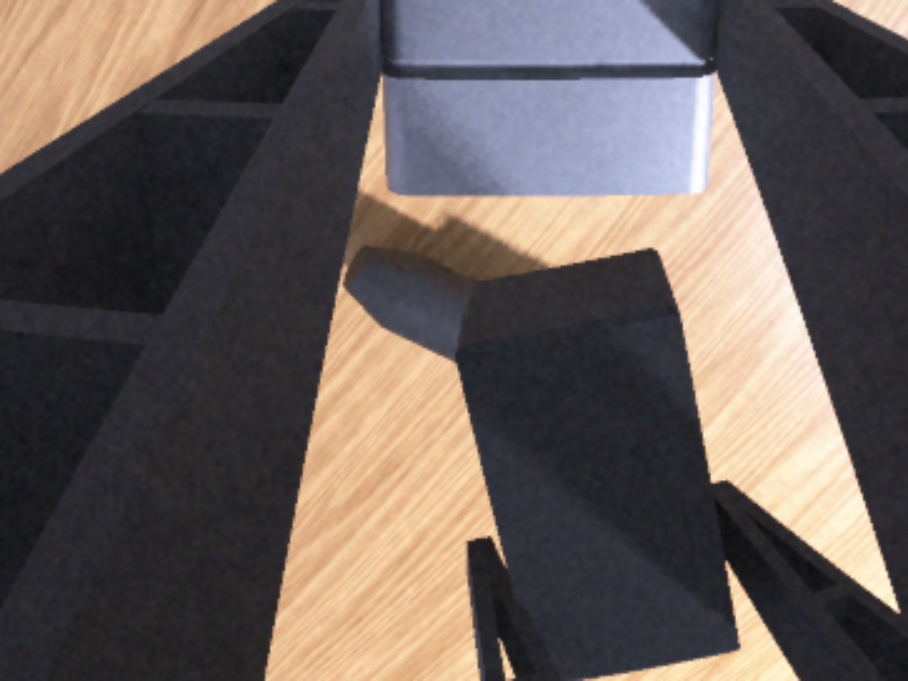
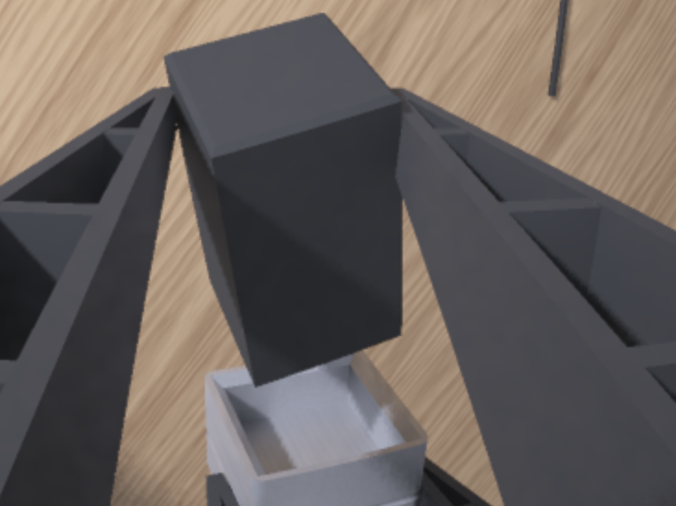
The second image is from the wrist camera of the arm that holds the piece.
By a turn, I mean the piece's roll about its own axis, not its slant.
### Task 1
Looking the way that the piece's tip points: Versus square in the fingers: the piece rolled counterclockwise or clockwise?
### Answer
Counterclockwise
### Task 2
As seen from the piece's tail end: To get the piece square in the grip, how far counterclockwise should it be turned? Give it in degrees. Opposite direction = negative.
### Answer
-18.2
